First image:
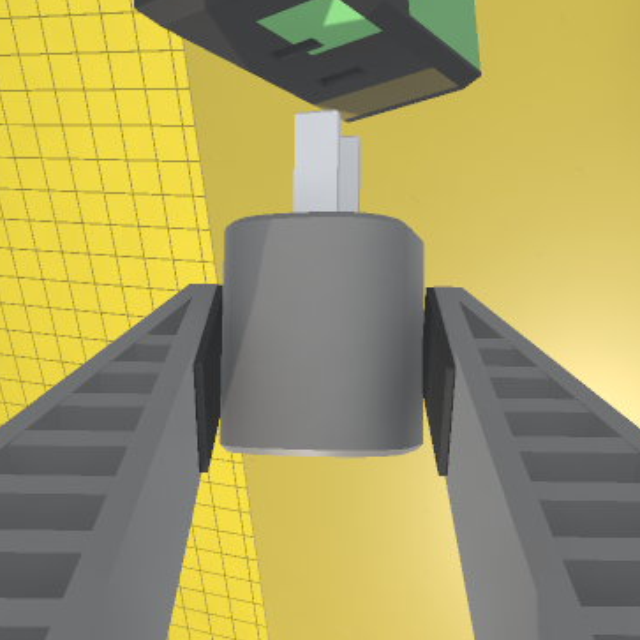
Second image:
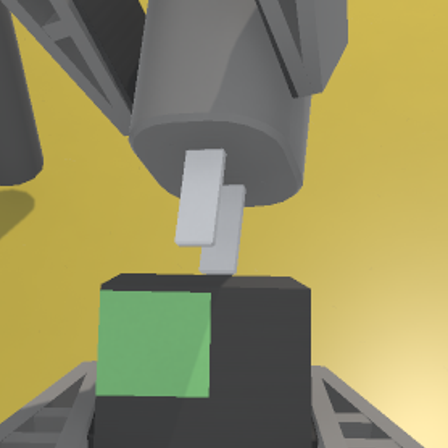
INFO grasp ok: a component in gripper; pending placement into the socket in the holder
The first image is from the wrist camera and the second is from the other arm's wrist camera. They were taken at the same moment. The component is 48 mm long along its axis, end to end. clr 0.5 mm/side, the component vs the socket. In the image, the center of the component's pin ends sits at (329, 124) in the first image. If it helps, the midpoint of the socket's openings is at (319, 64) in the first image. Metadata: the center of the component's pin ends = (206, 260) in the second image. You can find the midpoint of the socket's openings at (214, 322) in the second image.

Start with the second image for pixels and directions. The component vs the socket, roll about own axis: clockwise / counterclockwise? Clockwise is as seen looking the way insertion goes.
Clockwise
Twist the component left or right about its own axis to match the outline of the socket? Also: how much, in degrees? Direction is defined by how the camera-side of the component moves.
Right, 18°
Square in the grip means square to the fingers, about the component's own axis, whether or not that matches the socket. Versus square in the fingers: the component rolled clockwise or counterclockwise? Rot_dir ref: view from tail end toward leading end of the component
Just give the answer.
Counterclockwise
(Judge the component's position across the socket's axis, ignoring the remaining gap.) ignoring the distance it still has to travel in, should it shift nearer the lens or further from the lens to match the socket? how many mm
further from the lens, 1 mm
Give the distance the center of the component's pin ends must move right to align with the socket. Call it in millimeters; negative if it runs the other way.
2
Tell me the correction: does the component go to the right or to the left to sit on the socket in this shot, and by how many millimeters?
To the right, 2 millimeters
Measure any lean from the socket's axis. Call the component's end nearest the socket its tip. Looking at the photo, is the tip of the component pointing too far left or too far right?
It's pointing too far left.
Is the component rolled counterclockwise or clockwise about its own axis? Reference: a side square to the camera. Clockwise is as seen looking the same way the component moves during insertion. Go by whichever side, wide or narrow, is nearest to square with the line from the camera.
Clockwise
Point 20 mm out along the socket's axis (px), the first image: (327, 191)
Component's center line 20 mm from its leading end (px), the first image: (327, 258)
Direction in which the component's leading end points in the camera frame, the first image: [0.01, -1.00, 0.08]
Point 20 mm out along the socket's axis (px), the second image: (216, 206)
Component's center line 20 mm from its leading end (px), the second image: (220, 148)
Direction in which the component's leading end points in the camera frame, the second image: [-0.11, 0.98, -0.19]
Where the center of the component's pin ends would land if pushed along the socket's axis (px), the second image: (205, 321)
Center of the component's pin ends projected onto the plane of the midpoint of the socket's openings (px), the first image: (324, 59)
